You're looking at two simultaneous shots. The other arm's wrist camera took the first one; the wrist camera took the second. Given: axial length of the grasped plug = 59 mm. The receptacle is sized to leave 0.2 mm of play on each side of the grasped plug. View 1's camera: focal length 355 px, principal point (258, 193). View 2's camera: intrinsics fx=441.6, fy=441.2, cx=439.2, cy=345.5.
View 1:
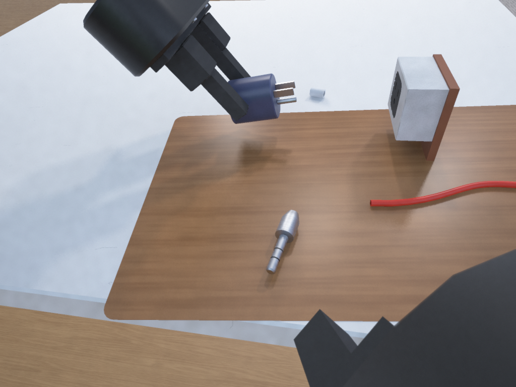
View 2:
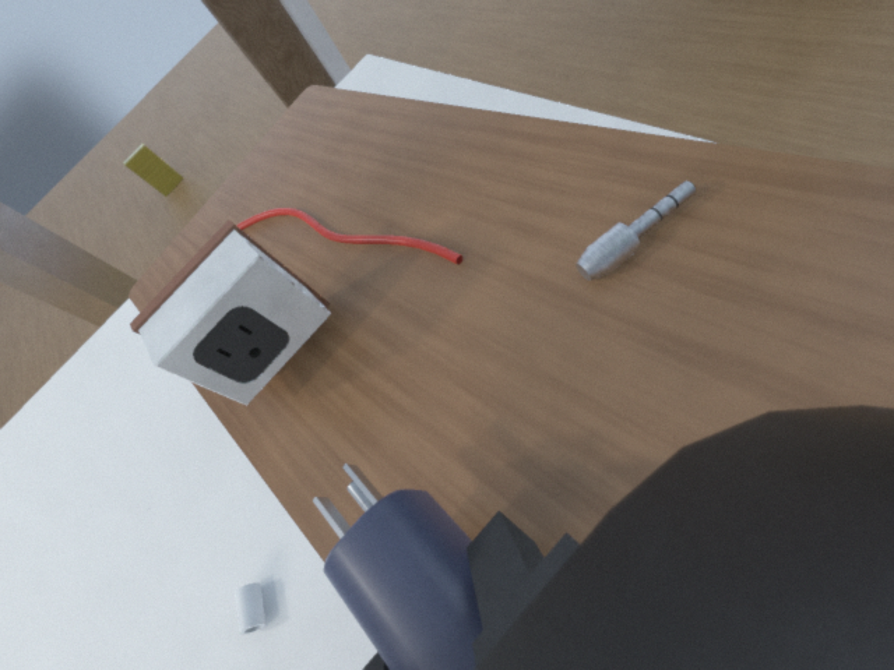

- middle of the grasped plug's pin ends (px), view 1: (295, 93)
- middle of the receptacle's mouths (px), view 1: (395, 94)
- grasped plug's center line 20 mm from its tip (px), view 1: (273, 96)
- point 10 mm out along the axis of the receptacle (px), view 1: (383, 94)
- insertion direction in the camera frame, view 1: [0.99, 0.06, -0.15]
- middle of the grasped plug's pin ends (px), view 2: (343, 482)
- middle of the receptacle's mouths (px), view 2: (244, 346)
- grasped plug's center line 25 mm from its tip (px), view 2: (395, 547)
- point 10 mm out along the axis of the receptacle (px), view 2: (253, 359)
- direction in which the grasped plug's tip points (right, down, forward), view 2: [-0.67, -0.59, 0.45]
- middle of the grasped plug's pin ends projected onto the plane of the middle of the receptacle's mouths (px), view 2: (245, 342)
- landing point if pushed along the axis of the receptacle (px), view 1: (396, 94)

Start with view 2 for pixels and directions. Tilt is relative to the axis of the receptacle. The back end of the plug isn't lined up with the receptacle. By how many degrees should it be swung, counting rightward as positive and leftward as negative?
-3°

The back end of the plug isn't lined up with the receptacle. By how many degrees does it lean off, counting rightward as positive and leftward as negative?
+3°

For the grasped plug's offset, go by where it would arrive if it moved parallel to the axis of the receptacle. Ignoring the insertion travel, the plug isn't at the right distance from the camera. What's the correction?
Move it farther from the camera.

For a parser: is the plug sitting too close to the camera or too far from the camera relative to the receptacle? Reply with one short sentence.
It is too close to the camera.

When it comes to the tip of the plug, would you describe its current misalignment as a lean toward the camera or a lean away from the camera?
Toward

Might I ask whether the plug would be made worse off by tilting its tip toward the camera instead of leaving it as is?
Yes
